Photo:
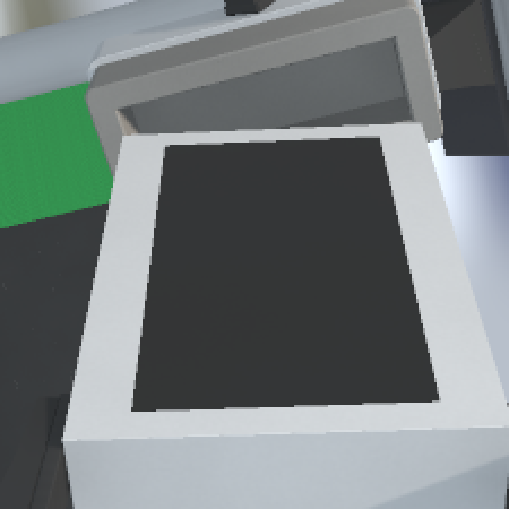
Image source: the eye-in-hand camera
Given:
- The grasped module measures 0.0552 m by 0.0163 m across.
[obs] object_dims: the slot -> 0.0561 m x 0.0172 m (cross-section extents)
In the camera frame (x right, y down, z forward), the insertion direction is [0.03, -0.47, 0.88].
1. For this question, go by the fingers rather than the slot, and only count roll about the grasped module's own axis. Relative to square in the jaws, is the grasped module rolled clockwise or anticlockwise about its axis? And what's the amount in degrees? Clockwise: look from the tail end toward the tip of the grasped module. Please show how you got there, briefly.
Across its tip, its midline runs from (127, 173) to (419, 161)
Square in the fingers, that would run from (126, 167) to (418, 168)
So it's rolled about 3° anticlockwise
Answer: anticlockwise, 3°
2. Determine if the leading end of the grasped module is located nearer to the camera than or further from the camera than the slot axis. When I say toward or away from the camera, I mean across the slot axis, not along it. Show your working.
Tip at (272, 167), slot at (264, 115)
Gap along the axis ≈ 15.5 mm
Pushed straight in, it lands at (272, 136)
Its miss has a component of 21.0 px further from the camera
Scale that way ≈ 4.67 px/mm
Offset = 21.0 / 4.67 = 4.5 mm
Answer: further
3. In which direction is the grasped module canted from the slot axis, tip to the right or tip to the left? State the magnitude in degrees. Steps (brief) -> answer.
Tip at (272, 167)
50 mm back along its center line: (280, 322)
If it were straight, that would be at (274, 303)
The difference has a component of 5.7 px to the right
At about 6.63 px/mm, that's 5.7 / 6.63 = 0.9 mm
Its tail end leans asin(0.9 / 50) = 1° that way, so its tip points to the left
Answer: left, 1°
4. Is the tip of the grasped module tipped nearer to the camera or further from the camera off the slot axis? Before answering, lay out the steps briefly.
Tip at (272, 167)
50 mm back along its center line: (280, 322)
If it were straight, that would be at (274, 303)
The difference has a component of 19.7 px further from the camera
At about 5.67 px/mm, that's 19.7 / 5.67 = 3.5 mm
Its tail end leans asin(3.5 / 50) = 4° that way, so its tip points nearer to the camera
Answer: nearer
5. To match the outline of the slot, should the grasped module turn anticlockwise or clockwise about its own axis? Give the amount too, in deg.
anticlockwise, 13°
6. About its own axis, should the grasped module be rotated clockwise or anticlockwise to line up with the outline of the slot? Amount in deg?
anticlockwise, 13°
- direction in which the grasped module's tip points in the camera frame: [0.01, -0.53, 0.85]
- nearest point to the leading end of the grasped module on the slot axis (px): (264, 145)
